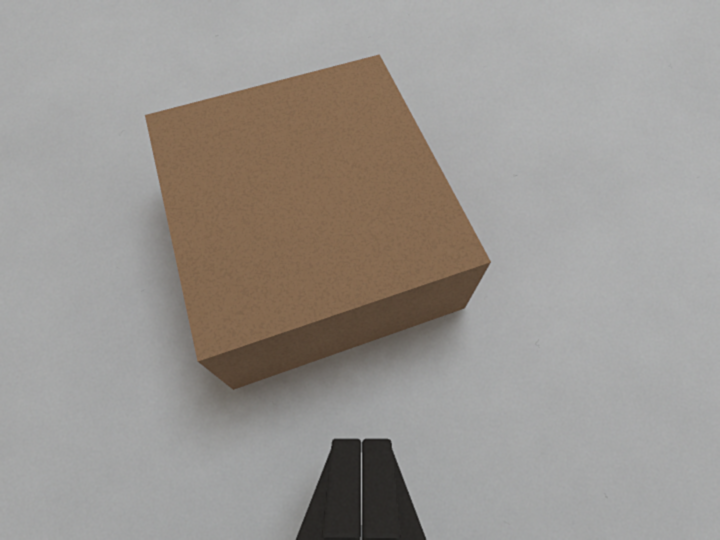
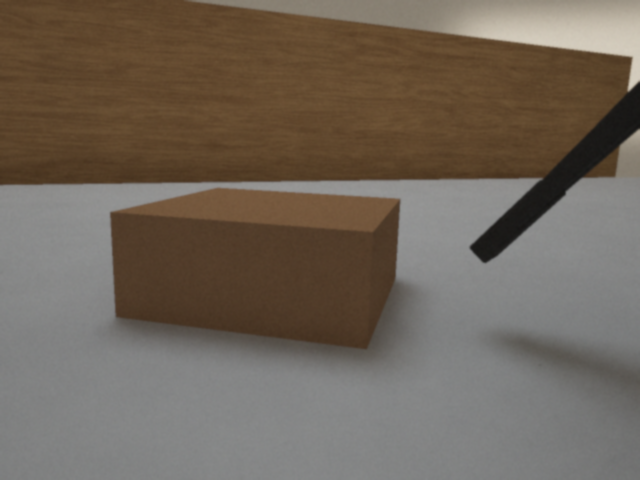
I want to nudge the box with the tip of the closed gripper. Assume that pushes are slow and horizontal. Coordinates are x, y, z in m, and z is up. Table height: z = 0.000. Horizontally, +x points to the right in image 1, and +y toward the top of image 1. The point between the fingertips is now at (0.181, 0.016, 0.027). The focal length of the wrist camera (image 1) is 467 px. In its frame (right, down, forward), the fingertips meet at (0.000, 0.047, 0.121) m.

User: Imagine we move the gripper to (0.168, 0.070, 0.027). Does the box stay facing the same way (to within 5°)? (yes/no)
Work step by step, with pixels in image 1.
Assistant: The push goes from (361, 450) to (320, 262).
In image 1, it goes mostly up.
The center of mass is at (309, 214). Projected to the push's height, it's at (307, 201).
The push's line passes through the center of mass.
Pushing up, through the center of mass, slides it with almost no turn.
Answer: yes
